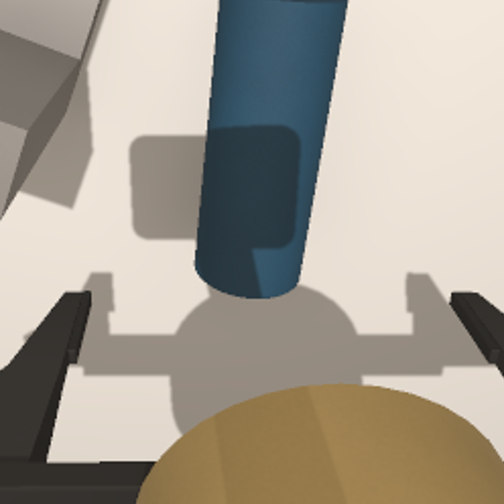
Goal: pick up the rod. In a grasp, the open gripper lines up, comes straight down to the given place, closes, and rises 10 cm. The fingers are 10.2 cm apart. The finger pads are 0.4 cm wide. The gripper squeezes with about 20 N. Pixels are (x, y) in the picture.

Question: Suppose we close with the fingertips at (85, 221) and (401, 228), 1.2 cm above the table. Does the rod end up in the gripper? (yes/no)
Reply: yes
